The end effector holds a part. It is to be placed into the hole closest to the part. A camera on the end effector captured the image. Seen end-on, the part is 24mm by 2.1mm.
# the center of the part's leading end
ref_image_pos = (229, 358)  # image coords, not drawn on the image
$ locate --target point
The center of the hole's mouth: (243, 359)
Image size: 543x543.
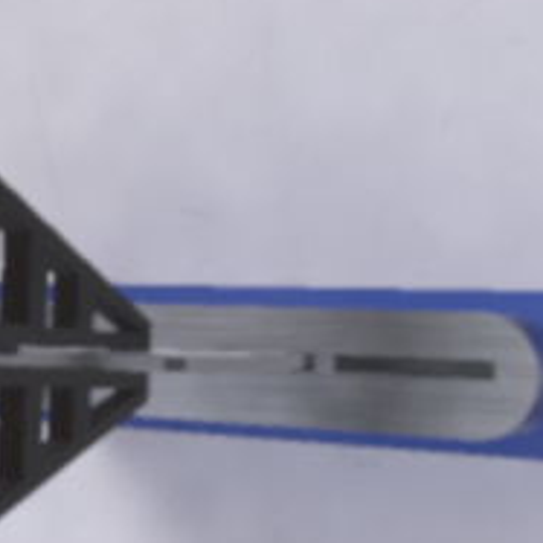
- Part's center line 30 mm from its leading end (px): (109, 360)
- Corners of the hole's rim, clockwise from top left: (175, 347), (315, 353), (314, 372), (174, 365)
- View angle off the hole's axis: 32.0°

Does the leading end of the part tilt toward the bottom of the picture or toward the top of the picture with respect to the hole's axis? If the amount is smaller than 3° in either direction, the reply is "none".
none

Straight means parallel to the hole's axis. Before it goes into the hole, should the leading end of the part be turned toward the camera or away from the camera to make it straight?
toward

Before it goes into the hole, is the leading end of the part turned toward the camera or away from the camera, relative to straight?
away
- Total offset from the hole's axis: 0.3 mm
